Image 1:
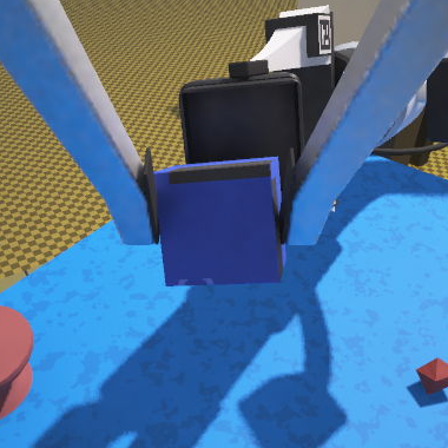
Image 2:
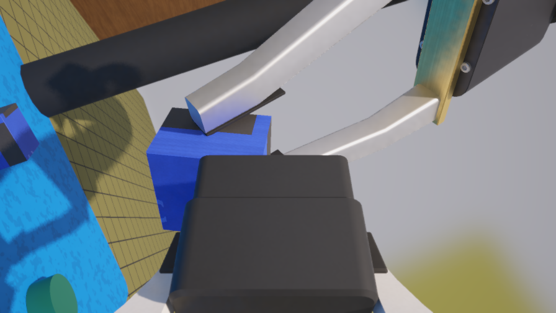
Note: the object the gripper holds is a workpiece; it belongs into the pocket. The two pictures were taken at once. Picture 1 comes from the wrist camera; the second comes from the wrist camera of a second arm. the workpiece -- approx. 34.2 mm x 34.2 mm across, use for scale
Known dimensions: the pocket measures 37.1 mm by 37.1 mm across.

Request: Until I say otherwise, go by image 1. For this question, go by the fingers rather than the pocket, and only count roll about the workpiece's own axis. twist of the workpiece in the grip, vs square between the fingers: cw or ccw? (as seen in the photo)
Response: ccw
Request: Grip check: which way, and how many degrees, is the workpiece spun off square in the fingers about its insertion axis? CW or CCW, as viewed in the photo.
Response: CCW 6°
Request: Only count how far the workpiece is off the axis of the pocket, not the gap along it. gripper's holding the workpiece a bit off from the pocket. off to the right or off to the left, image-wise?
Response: to the left
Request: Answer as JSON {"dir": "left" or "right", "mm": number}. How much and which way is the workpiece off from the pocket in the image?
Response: {"dir": "left", "mm": 4}
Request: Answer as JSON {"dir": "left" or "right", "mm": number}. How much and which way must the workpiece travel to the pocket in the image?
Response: {"dir": "right", "mm": 4}
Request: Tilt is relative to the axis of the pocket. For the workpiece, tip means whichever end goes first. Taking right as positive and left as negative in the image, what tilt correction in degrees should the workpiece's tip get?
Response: -9°
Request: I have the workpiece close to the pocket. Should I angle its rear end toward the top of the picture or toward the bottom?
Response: Bottom
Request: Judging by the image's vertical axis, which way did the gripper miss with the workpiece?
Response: Down
